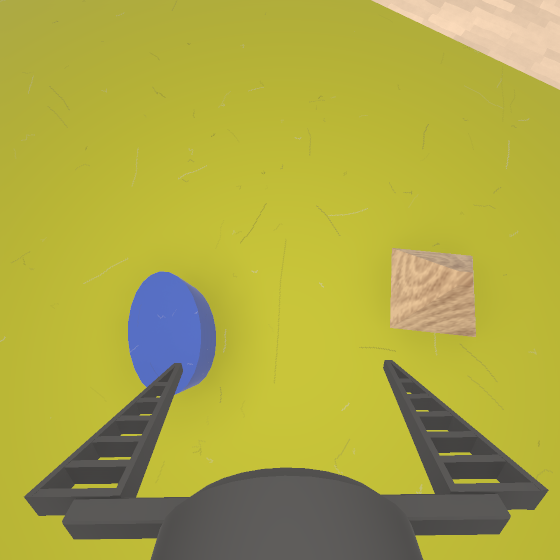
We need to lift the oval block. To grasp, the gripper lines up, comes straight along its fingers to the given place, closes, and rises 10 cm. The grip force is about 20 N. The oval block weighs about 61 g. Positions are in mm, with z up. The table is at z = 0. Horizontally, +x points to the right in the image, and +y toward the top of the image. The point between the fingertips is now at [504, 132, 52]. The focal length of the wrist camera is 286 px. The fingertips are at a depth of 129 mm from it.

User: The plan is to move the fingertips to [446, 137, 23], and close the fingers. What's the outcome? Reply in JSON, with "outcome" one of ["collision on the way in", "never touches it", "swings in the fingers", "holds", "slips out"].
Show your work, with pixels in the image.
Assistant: Open fingertips: [97, 353] and [261, 350]
Their height above the table: 23 mm
Way in: clear.
The fingers overlap it by 17 mm from their tips.
Width at the pads: 35 mm
Once gripped, the pads press on it about 10° from head-on.
Weight: about 61 g
Center of mass: [176, 332]
The pads can hold that.
Answer: {"outcome": "holds"}

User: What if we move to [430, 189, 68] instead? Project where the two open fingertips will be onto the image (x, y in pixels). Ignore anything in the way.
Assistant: [15, 234] and [219, 230]

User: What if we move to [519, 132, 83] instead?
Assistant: [195, 373] and [460, 369]

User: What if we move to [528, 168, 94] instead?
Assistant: [220, 263] and [492, 258]

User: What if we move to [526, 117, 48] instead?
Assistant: [232, 400] and [433, 397]

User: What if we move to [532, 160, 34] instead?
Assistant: [251, 310] and [421, 307]

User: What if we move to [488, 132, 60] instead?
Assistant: [138, 368] and [353, 365]
